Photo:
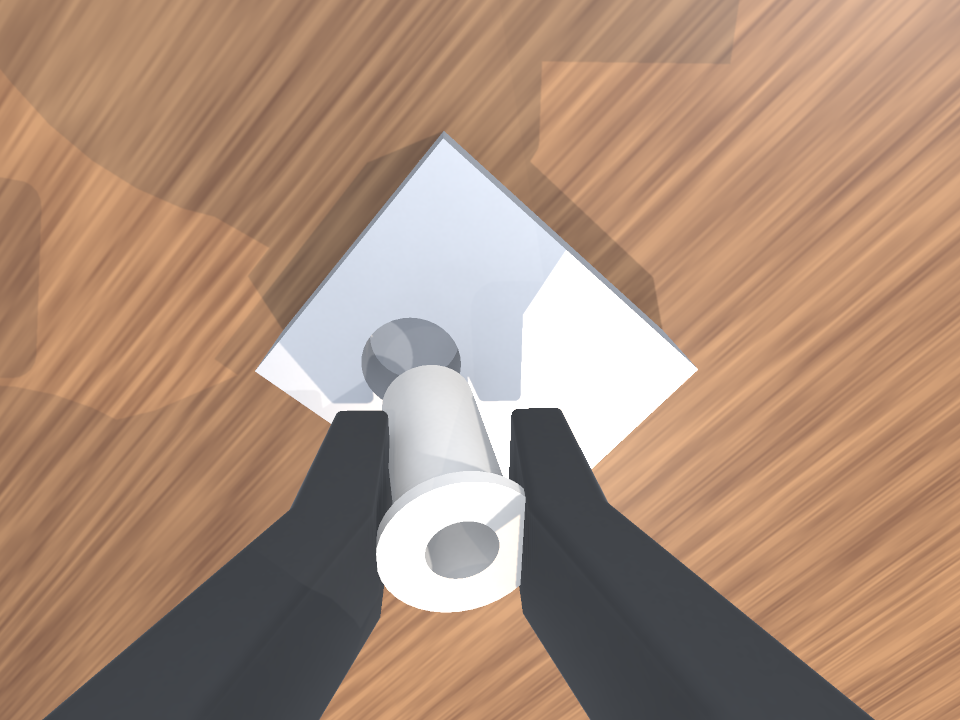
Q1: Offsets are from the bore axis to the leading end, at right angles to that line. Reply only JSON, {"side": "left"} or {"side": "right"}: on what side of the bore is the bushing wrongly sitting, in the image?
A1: {"side": "right"}

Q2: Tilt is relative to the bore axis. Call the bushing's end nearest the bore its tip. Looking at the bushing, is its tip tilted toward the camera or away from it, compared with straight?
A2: toward

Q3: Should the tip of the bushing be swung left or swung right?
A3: It should be swung right.

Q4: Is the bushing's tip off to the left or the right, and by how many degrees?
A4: The left, 9°

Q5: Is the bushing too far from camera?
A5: Yes

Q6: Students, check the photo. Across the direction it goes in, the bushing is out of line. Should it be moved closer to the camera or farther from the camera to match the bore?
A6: Closer
